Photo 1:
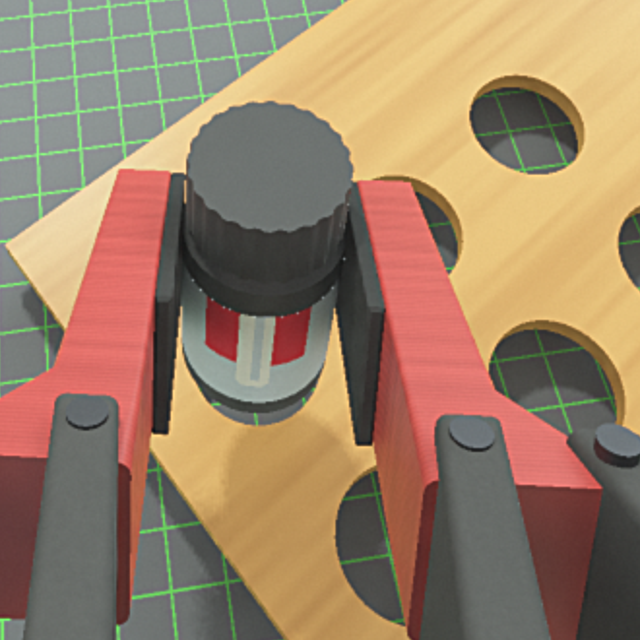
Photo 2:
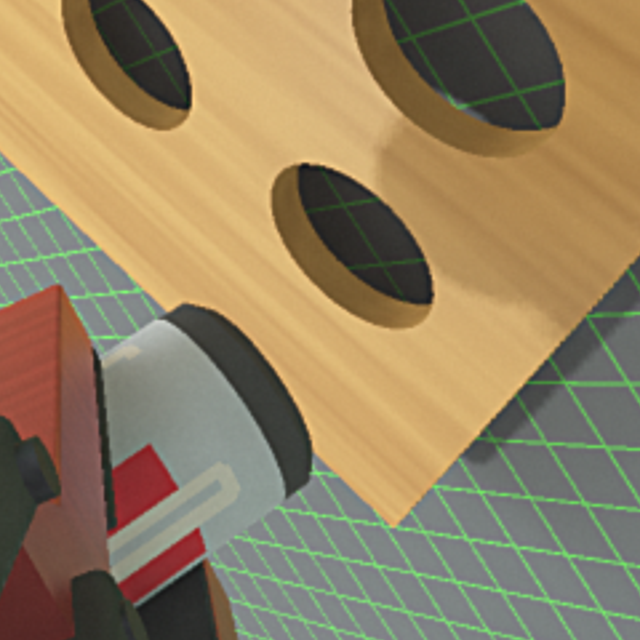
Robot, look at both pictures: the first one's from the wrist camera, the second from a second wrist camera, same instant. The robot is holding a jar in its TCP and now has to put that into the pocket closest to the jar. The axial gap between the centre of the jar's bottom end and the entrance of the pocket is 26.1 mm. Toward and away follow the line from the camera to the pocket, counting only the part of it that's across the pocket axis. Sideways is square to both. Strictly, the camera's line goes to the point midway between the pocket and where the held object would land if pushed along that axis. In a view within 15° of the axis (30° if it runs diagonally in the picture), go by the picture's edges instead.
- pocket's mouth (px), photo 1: (256, 355)
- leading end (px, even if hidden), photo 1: (253, 348)
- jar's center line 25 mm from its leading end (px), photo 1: (260, 264)
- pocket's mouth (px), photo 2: (348, 247)
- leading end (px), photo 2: (253, 384)
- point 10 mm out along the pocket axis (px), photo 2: (298, 291)
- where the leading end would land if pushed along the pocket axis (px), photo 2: (390, 259)
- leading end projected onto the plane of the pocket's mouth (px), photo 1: (248, 390)
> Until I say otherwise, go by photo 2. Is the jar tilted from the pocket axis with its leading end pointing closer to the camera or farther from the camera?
closer
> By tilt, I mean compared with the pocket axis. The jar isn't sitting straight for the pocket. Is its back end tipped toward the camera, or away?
Away
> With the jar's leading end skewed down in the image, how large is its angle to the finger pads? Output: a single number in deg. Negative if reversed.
0.0
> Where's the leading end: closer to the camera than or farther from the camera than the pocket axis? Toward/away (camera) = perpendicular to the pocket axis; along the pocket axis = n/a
closer
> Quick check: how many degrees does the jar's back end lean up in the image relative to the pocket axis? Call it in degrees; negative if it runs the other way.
7.1
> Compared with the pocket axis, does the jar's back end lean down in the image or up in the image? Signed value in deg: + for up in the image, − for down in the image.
7.1
